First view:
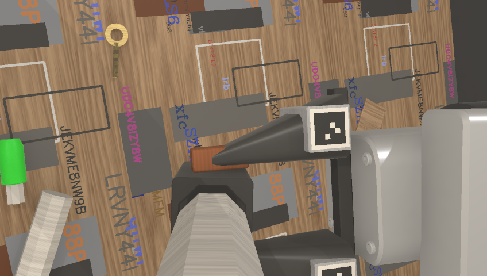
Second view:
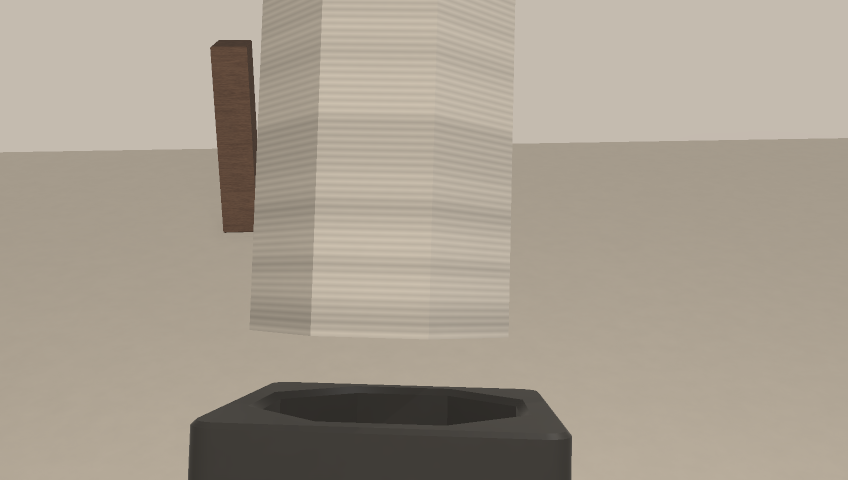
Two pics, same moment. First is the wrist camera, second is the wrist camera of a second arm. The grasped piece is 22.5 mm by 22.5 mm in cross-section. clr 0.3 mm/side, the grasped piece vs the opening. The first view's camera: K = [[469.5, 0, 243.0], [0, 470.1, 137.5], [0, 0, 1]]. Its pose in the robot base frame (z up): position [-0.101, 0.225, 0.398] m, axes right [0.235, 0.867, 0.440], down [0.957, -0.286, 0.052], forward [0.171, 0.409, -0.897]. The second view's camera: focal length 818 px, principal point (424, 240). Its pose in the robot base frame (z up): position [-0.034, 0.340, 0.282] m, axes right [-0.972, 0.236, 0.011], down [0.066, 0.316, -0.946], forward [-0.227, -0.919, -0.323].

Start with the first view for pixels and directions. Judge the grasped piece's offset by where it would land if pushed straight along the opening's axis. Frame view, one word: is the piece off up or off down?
down
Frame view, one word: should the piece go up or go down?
up
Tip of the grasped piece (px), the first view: (211, 225)
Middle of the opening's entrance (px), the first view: (211, 218)
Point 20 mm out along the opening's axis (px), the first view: (211, 232)
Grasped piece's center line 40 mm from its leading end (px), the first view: (210, 262)
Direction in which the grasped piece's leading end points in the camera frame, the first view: [-0.06, -0.05, 1.00]
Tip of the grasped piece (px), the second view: (383, 331)
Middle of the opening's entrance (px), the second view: (393, 402)
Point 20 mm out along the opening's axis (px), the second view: (399, 185)
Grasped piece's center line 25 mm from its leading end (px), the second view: (391, 64)
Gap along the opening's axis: 6.5 mm
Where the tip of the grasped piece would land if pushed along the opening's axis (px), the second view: (381, 402)
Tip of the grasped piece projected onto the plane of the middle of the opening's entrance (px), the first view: (211, 221)
